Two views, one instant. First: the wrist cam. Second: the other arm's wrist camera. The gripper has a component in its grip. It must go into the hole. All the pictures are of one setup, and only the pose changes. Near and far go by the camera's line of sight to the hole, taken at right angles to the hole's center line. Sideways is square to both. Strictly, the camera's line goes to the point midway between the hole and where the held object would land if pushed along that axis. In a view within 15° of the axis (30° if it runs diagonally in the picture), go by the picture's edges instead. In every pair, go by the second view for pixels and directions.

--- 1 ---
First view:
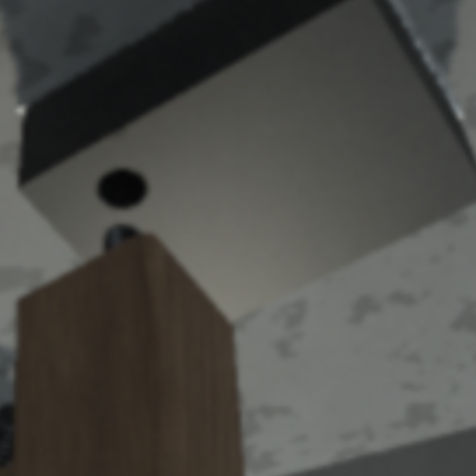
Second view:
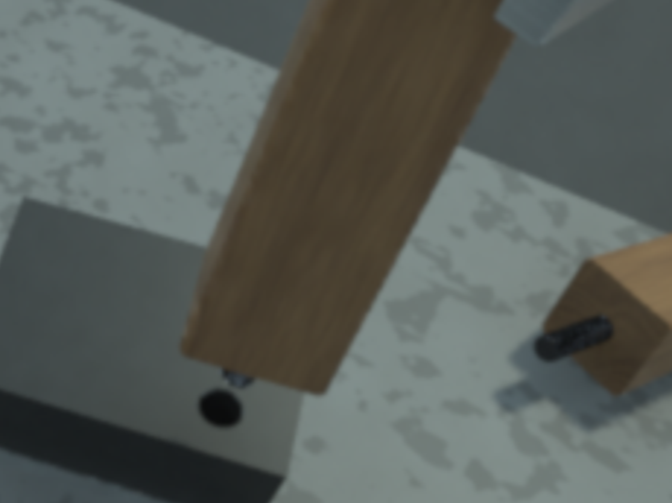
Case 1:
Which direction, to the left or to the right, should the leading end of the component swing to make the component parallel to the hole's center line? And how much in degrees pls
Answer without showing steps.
0.0 deg

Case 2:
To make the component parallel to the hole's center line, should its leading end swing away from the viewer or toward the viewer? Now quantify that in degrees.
0.0 deg

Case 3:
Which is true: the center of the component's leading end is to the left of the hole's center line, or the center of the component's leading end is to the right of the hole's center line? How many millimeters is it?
right, 0.2 mm

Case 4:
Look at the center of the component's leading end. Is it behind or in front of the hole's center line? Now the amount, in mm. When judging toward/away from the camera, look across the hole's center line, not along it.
behind, 0.2 mm

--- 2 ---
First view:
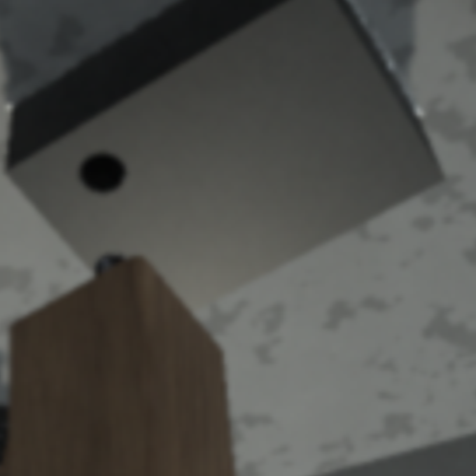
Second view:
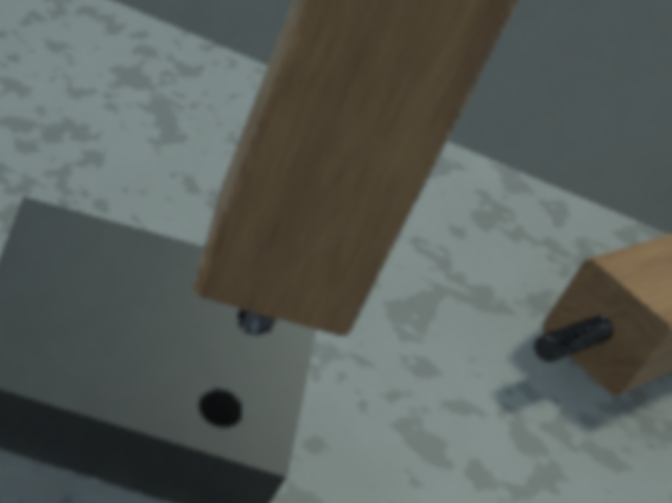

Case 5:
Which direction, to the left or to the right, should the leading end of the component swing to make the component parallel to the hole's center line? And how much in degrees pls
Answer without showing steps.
left, 0.5 deg

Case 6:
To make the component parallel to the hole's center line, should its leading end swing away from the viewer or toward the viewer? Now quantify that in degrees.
away, 0.7 deg

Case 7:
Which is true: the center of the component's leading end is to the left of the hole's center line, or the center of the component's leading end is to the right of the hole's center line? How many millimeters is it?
left, 0.9 mm

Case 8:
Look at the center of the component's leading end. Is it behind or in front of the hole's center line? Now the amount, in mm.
behind, 1.5 mm

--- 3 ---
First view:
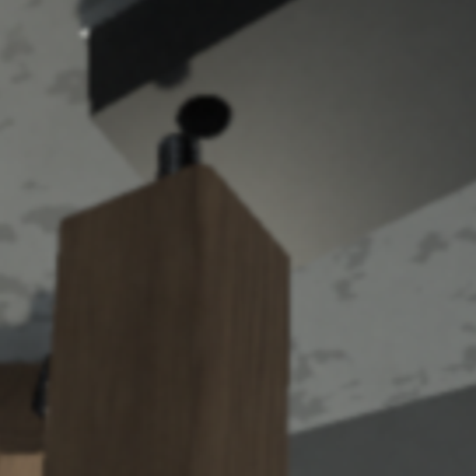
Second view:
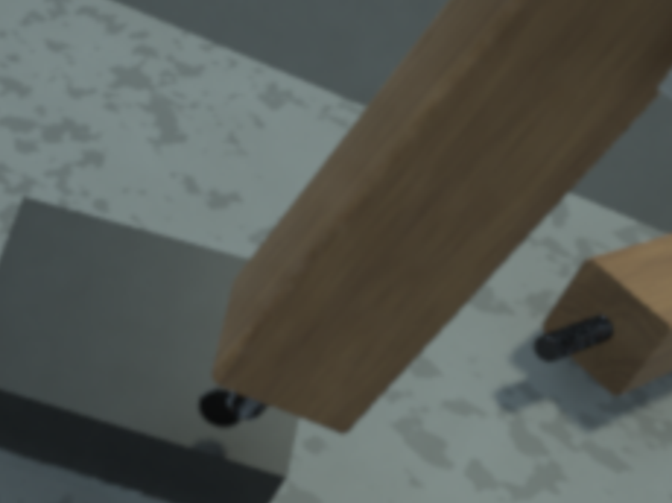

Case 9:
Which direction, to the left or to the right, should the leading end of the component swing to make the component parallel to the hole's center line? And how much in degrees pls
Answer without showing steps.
right, 8.3 deg

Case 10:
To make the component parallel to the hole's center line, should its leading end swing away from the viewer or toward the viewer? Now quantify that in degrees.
away, 5.7 deg

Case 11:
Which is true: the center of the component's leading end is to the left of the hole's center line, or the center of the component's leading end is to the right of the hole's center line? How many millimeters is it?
right, 3.4 mm

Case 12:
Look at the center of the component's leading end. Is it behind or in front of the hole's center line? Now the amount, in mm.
in front, 1.9 mm

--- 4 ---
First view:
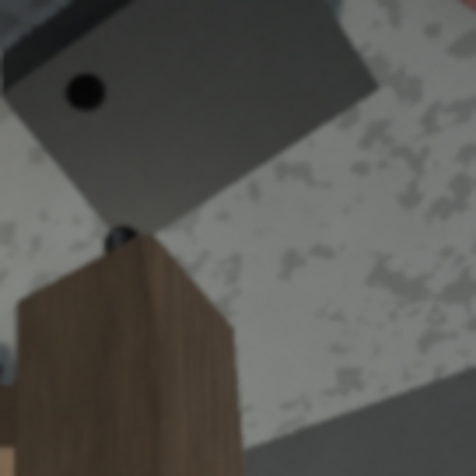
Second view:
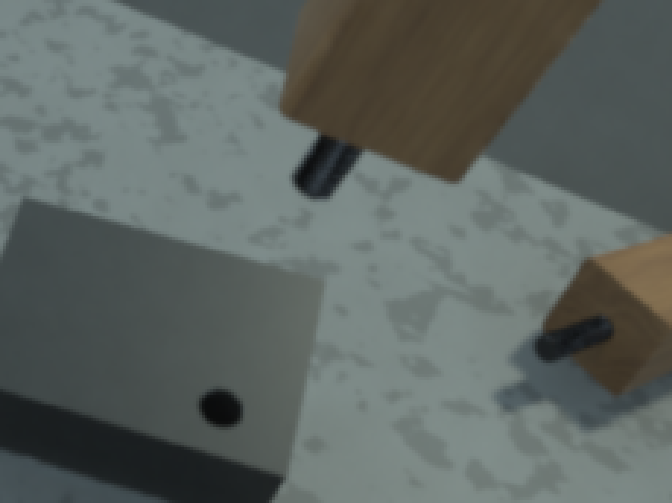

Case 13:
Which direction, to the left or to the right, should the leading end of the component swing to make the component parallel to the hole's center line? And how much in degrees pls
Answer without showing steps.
right, 8.4 deg

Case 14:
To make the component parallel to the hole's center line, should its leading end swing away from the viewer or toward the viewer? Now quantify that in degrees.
away, 7.3 deg

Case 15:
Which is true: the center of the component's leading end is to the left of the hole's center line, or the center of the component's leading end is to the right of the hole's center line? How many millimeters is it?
left, 1.5 mm
